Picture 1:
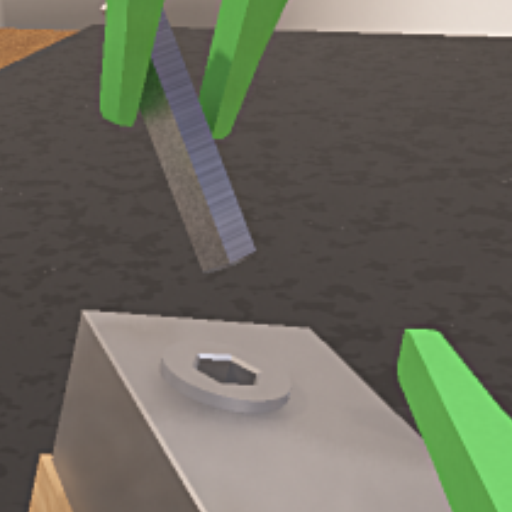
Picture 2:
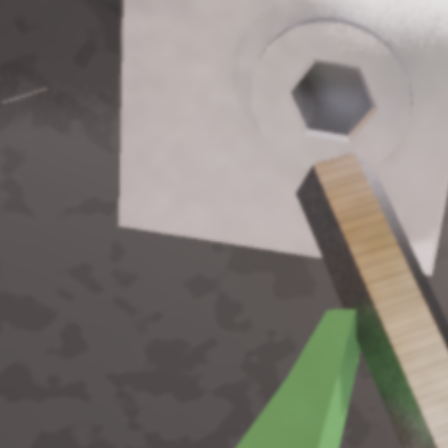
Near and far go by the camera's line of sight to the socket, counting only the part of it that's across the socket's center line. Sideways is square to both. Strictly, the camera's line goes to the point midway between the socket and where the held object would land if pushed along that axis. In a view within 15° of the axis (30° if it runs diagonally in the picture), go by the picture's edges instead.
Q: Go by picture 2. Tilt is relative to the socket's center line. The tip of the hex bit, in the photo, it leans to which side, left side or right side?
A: left
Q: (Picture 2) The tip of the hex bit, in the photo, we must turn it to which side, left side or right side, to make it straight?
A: right
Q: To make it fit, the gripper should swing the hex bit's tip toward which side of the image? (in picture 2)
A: Right
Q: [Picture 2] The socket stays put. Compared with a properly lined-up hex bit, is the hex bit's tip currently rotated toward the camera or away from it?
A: The tip is rotated 19° toward the camera.
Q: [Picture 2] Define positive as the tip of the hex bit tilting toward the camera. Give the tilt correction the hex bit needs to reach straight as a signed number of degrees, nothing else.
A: -19
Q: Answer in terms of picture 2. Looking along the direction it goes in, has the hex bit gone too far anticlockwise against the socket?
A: Yes
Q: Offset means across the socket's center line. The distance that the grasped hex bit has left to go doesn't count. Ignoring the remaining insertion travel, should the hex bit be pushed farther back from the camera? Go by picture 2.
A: No.
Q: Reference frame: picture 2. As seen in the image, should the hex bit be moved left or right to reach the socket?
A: Left
